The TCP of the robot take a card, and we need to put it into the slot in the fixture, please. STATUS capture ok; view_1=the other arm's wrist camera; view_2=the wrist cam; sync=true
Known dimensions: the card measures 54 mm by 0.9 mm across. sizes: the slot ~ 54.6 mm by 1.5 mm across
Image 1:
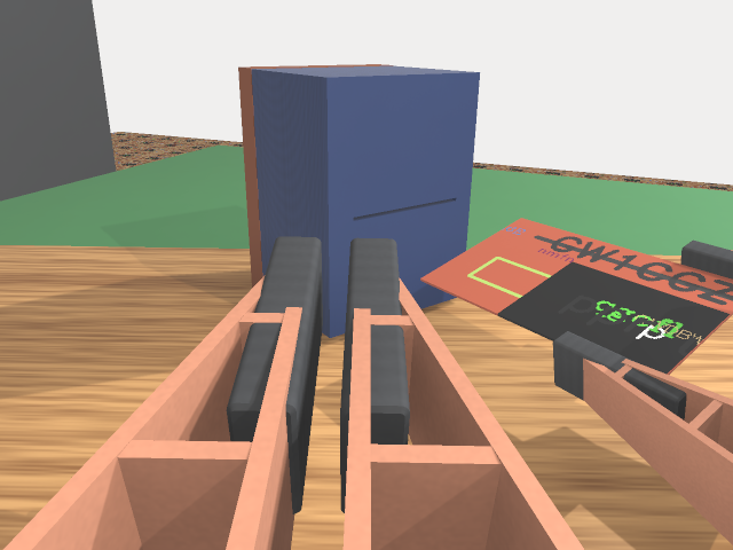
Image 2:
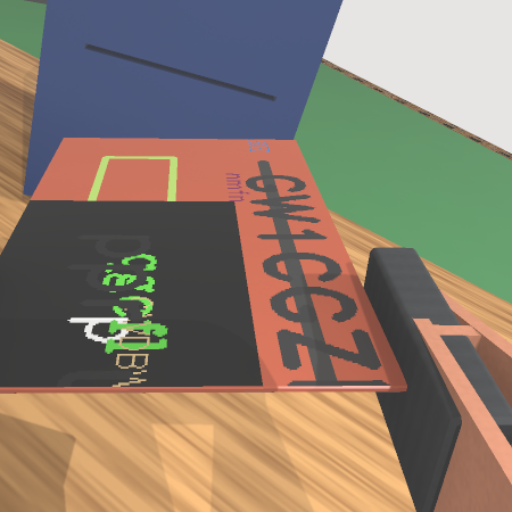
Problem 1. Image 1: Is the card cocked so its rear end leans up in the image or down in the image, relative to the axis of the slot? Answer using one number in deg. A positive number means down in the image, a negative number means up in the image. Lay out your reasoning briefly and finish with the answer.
Tip at [473, 247]
50 mm back along its center line: [592, 290]
If it were straight, that would be at [590, 291]
The difference has a component of 1.1 px up in the image
At about 3.25 px/mm, that's 1.1 / 3.25 = 0.3 mm
Its rear end leans asin(0.3 / 50) = 0° that way
So: 0
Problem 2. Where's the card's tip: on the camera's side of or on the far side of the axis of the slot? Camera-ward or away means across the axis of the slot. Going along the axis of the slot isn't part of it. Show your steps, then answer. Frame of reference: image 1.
Image 1: tip at [473, 247], slot at [407, 208]
Image 2: tip at [180, 140], slot at [182, 73]
Let g be the gap along the axis, d the offset away from image 1's camera, and s the offset downward in image 1
s ≈ 5.5 mm
In image 1 it looks 27.7 mm out along the axis: 0.68 g + 0.73 d - 0.01 s = 27.7
In image 2 it looks 1.3 mm across the axis (right is positive): 0.86 d - 0.52 s = 1.3
Solving: g = 35.6 mm, d = 4.8 mm
So: Far side
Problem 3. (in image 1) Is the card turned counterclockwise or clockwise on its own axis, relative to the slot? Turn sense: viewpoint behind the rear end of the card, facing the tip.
Counterclockwise
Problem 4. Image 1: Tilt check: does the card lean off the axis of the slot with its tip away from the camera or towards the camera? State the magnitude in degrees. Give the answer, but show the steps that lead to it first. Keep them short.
If it were straight, the card would be seen about 50° from end-on
It's seen about 51° from end-on
Its rear end leans 51 - 50 = 1° away from the camera, so its tip points towards the camera
So: 1° towards
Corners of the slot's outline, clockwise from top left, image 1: [355, 217], [454, 198], [454, 201], [355, 220]
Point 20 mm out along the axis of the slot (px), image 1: [441, 220]
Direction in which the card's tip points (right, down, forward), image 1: [-0.61, -0.30, 0.73]
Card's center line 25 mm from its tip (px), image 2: [179, 181]
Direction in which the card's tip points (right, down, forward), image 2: [-0.03, -0.53, 0.85]
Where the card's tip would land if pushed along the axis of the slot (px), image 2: [184, 99]
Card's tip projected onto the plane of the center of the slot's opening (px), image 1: [411, 224]
